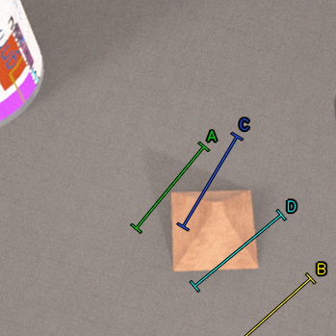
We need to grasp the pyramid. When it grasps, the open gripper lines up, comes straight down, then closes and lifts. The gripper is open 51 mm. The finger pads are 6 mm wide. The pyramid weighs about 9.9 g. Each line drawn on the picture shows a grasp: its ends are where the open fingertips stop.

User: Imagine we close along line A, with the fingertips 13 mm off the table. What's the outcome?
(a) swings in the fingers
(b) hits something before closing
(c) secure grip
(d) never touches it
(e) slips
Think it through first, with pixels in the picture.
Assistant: Open fingertips: (136, 228) and (203, 146)
Way in: clear.
Between the pads: nothing. They close 6 mm to the side of it.
Answer: d
